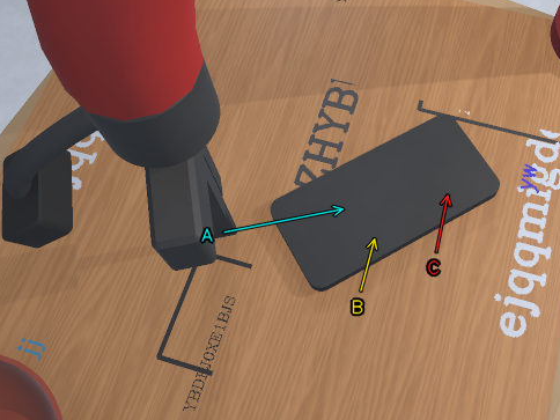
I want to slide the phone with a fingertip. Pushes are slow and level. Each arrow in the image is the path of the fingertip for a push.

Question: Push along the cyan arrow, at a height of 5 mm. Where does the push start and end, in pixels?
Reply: From (224, 232) to (342, 209)

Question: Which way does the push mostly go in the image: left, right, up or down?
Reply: right

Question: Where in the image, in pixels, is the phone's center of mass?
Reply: (385, 198)

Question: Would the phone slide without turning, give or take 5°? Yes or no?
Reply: Yes
